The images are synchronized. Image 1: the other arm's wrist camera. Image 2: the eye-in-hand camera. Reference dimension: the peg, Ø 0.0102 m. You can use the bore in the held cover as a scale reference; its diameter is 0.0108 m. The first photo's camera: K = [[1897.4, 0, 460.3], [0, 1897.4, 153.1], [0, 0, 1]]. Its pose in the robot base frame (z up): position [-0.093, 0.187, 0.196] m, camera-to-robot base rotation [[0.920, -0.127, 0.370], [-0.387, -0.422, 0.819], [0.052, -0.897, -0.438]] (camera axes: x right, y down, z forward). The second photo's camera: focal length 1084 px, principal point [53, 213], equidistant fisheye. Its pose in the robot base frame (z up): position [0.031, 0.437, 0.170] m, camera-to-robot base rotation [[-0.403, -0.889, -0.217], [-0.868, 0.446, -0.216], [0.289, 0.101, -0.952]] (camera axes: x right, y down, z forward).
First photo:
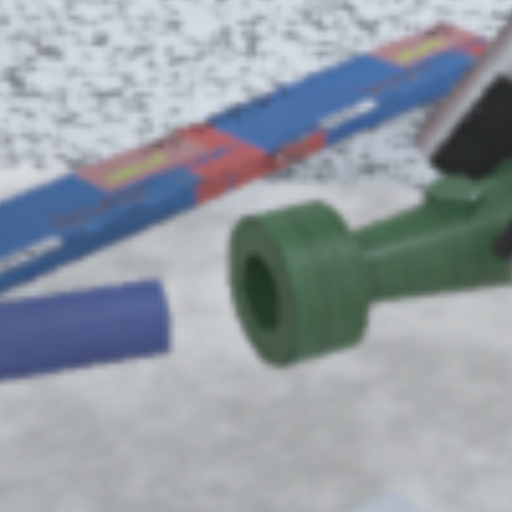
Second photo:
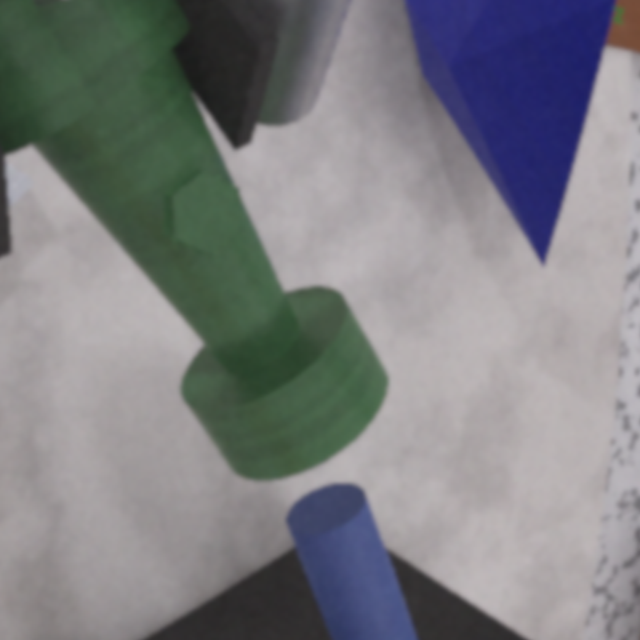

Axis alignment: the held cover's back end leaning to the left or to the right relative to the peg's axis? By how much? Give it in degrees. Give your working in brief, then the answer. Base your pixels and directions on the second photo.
Leading end at [307, 417]
50 mm back along its center line: [64, 42]
If it were straight, that would be at [137, 1]
The difference has a component of 82.3 px to the left
At about 9.97 px/mm, that's 82.3 / 9.97 = 8.3 mm
Its back end leans asin(8.3 / 50) = 10° that way, so its leading end points to the right
So: 10° left

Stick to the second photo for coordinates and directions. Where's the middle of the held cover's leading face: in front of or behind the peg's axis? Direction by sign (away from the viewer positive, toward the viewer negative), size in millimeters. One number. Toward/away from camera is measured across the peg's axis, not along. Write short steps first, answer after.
The second photo: leading end at [307, 417], peg at [325, 507]
The first photo: leading end at [261, 293], peg at [162, 316]
Let g be the gap along the axis, d the offset away from the second photo's camera, and s the offset to the right in the second photo
s ≈ 1.7 mm
In the second photo it looks 10.4 mm out along the axis: 0.84 g + 0.54 d = 10.4
In the first photo it looks -0.9 mm across the axis (down is positive): 0.98 d + 0.19 s = -0.9
Solving: g = 13.2 mm, d = -1.2 mm
So: -1.2
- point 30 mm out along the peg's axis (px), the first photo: [375, 281]
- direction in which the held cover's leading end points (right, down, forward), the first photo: [-0.84, 0.19, -0.51]
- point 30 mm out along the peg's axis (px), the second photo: [240, 290]
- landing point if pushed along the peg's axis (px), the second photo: [341, 507]
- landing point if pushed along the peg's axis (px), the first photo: [164, 308]

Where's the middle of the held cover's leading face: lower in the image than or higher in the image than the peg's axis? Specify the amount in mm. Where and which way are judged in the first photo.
0.9 mm higher

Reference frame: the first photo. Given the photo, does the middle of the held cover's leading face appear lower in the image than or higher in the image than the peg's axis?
higher

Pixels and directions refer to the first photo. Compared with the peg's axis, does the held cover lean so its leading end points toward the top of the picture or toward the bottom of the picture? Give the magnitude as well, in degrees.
5° down
